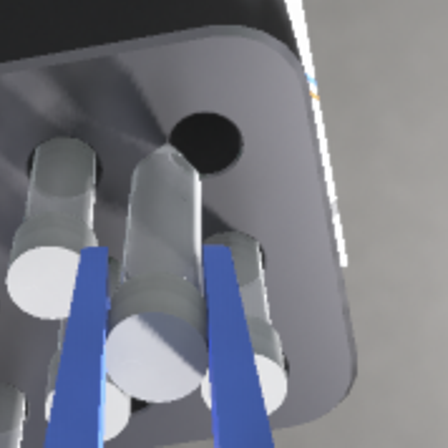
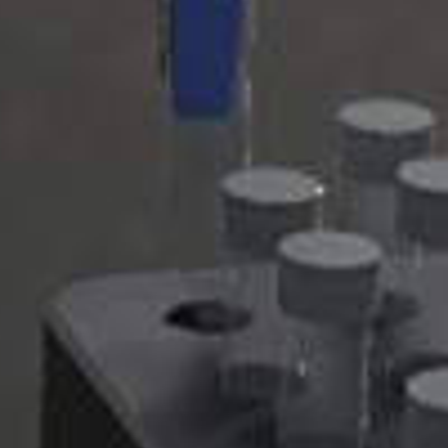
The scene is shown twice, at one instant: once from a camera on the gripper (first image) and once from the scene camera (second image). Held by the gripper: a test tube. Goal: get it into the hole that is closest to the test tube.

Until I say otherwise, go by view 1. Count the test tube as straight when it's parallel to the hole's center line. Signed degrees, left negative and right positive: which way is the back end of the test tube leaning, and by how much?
-3°
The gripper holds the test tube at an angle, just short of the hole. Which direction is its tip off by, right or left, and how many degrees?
Right, 3 degrees
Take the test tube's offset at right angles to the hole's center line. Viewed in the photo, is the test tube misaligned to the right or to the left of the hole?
Left
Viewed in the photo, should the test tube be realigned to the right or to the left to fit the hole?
Right
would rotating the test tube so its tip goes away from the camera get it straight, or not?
no
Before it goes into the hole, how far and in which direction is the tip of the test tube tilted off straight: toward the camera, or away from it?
5° away from the camera
